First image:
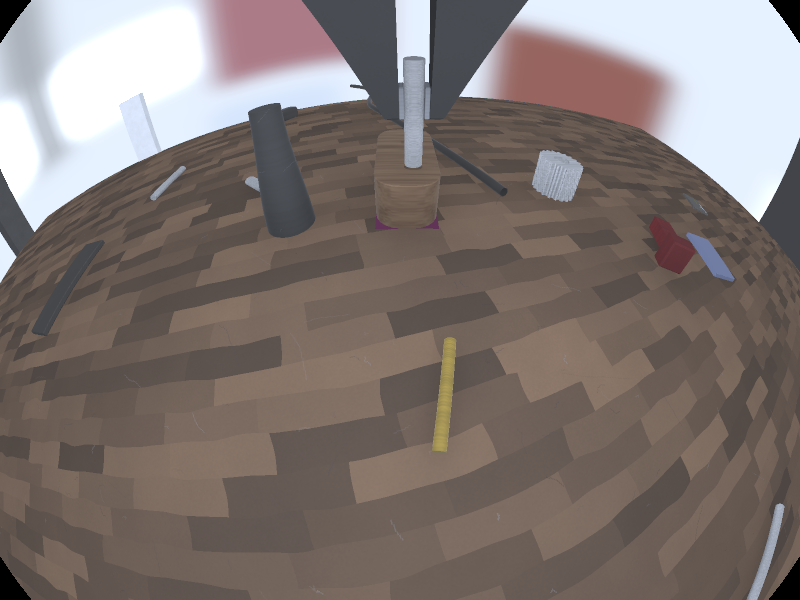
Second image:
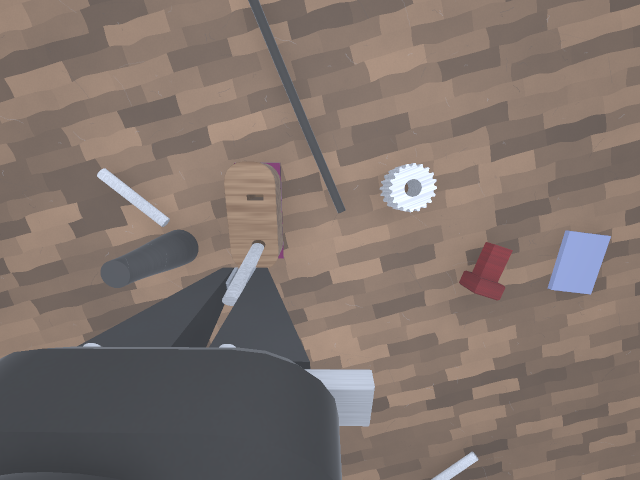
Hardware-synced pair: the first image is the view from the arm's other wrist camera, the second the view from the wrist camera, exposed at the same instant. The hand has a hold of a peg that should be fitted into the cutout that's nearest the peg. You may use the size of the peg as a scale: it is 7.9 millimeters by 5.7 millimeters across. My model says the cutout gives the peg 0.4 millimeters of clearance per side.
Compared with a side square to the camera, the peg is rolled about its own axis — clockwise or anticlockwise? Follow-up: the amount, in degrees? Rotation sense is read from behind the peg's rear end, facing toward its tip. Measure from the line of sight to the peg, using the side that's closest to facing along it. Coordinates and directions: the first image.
Can't tell exactly from this view: somewhere between 10° clockwise and 18° anticlockwise. I'd look again from closer, or from another side.

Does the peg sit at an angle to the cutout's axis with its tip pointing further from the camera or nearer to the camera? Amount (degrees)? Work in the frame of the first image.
11° further
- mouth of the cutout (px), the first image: (413, 166)
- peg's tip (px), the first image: (413, 164)
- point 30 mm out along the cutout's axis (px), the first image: (415, 107)
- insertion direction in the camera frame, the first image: [0.00, 0.58, 0.81]
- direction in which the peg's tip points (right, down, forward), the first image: [0.02, 0.42, 0.91]
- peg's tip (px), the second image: (257, 246)
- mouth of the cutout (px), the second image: (258, 244)
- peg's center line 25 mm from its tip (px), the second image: (247, 268)
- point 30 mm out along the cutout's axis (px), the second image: (246, 260)
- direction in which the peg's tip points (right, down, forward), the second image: [0.01, -0.43, 0.90]
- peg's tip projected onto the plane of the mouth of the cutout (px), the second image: (258, 246)
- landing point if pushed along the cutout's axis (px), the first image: (413, 167)
